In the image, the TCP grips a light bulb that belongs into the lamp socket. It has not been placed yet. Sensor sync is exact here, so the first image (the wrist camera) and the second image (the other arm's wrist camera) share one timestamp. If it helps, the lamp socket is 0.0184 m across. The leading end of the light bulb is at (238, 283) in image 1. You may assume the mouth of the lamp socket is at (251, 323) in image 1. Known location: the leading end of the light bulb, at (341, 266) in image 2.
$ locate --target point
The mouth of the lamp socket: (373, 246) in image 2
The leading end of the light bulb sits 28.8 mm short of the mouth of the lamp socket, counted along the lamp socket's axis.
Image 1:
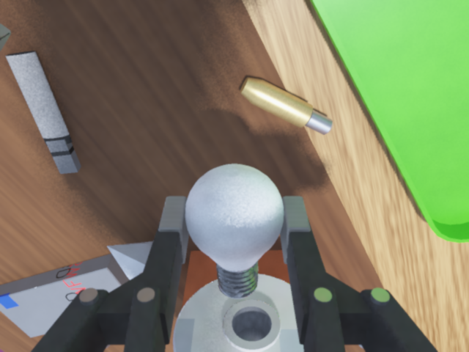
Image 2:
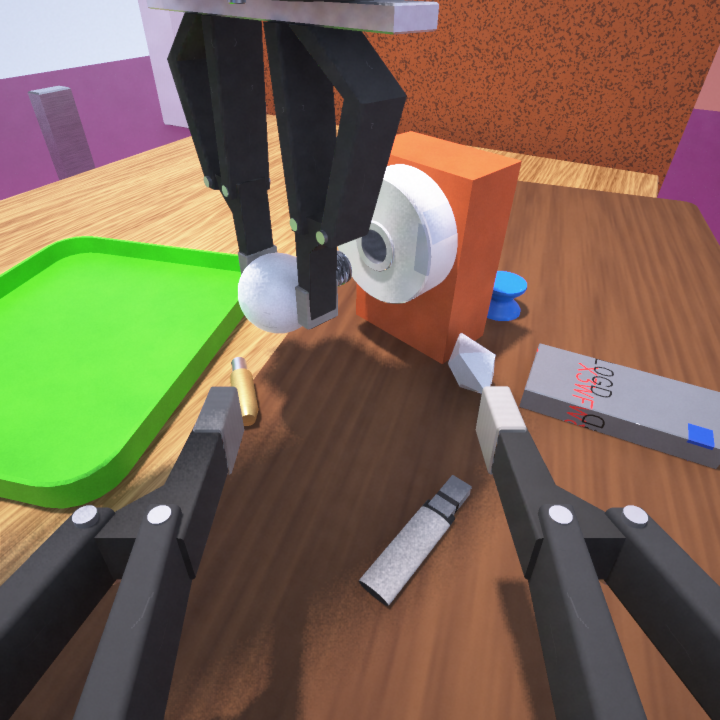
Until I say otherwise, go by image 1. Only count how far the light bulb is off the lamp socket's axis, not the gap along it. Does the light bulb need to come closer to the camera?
No.

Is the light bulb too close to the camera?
Yes.

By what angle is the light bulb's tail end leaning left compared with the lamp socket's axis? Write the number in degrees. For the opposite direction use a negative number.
0

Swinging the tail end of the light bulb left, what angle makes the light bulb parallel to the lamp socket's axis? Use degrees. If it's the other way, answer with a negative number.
0
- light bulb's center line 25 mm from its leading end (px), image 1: (235, 239)
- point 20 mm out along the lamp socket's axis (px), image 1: (251, 294)
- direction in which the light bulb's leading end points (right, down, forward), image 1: [0.04, 0.82, 0.56]
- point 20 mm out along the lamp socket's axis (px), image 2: (346, 259)
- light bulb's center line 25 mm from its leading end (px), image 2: (301, 283)
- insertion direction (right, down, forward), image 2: [0.71, -0.43, 0.56]
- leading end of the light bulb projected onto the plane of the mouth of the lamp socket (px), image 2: (381, 248)
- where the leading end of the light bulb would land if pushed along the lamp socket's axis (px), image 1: (239, 325)
